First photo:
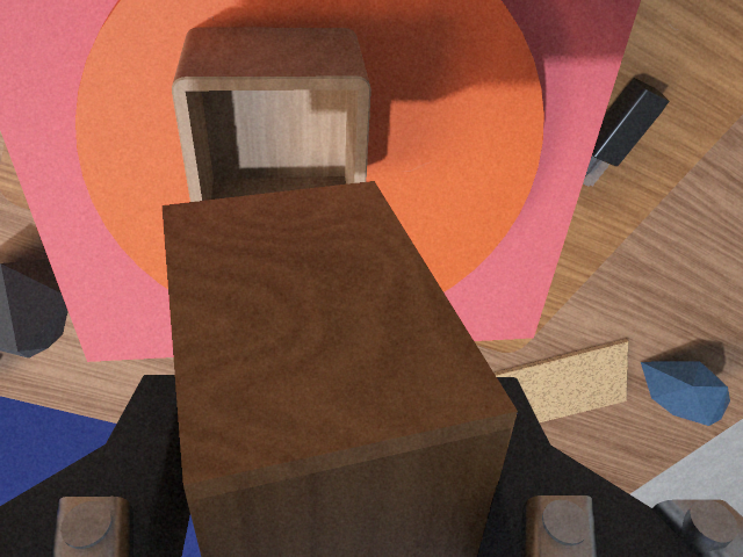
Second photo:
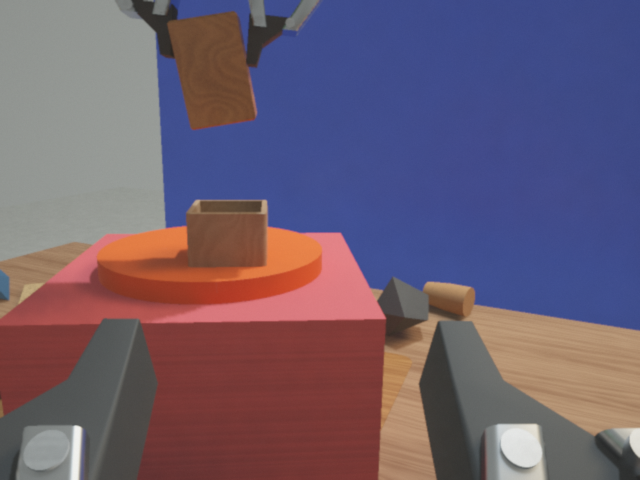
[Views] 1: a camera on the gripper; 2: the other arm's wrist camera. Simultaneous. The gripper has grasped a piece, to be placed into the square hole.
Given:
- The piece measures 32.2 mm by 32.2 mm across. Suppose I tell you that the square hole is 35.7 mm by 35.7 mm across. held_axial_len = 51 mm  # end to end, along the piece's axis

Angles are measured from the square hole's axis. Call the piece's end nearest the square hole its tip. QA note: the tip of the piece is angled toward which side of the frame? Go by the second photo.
Right
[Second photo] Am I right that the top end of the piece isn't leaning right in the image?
Yes
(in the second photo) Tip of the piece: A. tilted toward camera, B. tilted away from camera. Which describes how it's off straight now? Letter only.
B
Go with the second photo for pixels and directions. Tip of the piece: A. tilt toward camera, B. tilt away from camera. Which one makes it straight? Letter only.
A
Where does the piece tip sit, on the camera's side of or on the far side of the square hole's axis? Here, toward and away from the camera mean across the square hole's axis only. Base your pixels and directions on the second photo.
camera's side
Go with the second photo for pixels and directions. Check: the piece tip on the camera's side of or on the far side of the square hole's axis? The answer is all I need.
camera's side
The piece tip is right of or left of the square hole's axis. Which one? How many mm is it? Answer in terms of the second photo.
left, 0.5 mm
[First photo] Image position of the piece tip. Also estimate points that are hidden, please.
x=277, y=273
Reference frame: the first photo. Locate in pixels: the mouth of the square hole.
x=277, y=165
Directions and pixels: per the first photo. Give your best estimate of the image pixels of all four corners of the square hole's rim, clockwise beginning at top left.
x=185, y=90, x=358, y=89, x=353, y=226, x=206, y=231
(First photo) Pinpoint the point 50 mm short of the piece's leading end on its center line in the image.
x=359, y=543
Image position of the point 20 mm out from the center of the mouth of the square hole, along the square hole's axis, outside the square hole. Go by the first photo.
x=277, y=216
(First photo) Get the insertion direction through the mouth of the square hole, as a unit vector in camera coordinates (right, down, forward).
[-0.11, -0.66, 0.74]
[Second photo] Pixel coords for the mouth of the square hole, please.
x=229, y=206
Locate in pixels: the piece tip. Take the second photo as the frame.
x=226, y=122
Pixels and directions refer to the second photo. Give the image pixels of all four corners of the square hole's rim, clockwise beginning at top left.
x=200, y=200, x=262, y=200, x=261, y=212, x=191, y=212
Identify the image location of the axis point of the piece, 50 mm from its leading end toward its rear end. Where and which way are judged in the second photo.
x=205, y=19
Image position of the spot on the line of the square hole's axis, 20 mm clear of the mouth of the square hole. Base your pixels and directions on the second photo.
x=228, y=169
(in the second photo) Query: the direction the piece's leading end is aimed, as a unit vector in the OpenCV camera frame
[0.15, 0.94, 0.31]
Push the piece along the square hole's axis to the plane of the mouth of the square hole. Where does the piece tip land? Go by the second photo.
x=228, y=208
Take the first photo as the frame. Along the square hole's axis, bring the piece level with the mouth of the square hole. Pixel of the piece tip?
x=275, y=141
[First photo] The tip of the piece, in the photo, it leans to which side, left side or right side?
left
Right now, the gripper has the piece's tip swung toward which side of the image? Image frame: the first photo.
Left
